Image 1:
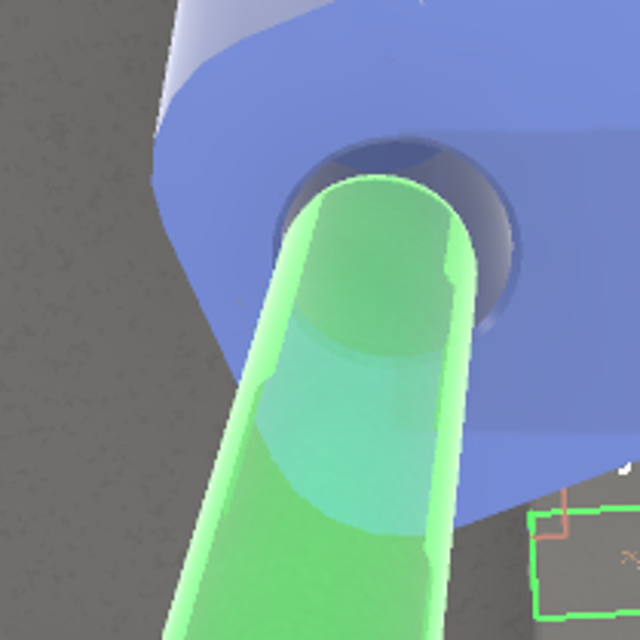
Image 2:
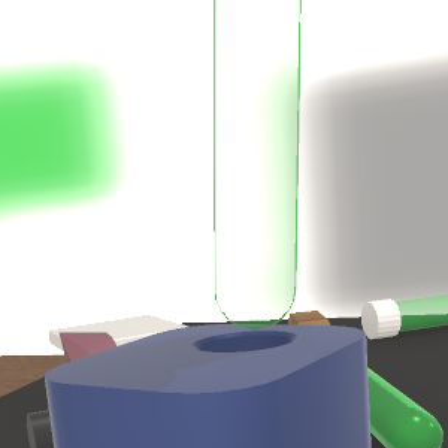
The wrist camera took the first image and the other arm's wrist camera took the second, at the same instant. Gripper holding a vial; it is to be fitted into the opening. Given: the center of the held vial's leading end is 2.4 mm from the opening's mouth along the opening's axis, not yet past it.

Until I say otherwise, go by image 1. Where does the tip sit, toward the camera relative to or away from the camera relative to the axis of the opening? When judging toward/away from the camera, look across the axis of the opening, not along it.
Toward
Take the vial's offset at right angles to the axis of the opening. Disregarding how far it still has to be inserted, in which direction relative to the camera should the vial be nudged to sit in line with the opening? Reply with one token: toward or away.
away
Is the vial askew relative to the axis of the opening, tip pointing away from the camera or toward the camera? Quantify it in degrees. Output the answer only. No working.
Away, 1 degree
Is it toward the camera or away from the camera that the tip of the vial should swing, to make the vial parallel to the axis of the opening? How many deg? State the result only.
Toward, 1 degree
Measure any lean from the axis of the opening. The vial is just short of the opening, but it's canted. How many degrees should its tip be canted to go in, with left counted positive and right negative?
+6°
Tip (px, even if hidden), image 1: (384, 240)
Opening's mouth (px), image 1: (396, 254)
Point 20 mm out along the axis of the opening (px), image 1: (406, 351)
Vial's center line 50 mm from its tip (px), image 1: (328, 520)
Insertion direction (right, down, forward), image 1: [0.03, -0.33, 0.94]
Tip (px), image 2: (254, 328)
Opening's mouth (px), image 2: (244, 340)
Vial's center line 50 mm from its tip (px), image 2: (256, 51)
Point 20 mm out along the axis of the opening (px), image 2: (235, 236)
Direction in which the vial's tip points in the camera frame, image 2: [0.02, 0.98, 0.18]
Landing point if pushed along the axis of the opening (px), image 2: (255, 341)
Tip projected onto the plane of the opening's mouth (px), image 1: (383, 229)
